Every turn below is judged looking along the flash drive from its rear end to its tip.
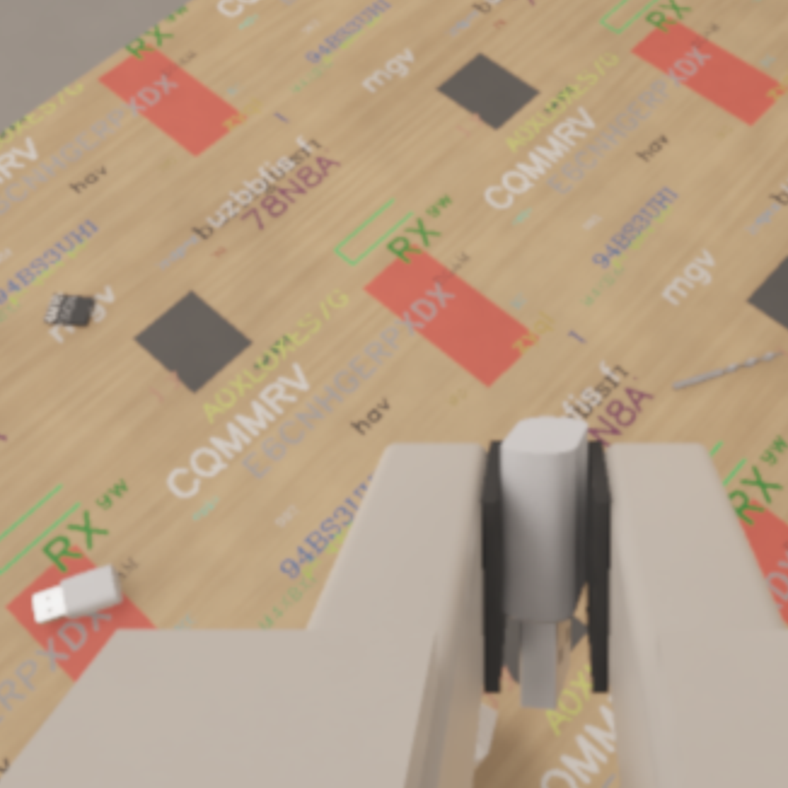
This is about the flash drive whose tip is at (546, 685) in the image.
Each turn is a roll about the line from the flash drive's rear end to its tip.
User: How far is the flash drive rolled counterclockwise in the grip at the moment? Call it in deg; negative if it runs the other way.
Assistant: -10
